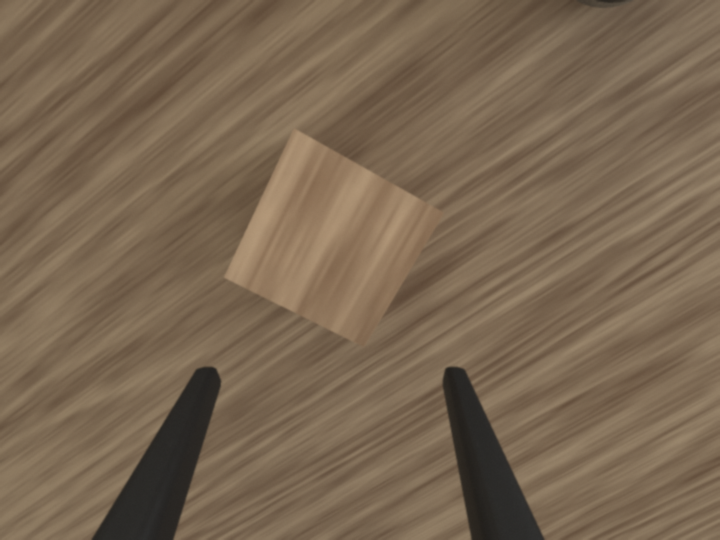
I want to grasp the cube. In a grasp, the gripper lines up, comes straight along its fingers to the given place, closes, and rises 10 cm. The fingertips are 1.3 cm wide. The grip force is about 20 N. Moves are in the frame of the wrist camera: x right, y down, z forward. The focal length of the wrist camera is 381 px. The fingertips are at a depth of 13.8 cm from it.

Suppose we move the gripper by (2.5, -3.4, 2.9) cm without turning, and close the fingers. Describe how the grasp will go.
A finger hits the cube on the way in.

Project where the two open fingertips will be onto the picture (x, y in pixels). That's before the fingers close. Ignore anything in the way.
(301, 277) and (486, 278)

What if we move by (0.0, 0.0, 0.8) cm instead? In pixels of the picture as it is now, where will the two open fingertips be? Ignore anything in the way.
(227, 369) and (438, 369)

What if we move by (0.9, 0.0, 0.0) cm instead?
(243, 375) and (467, 375)
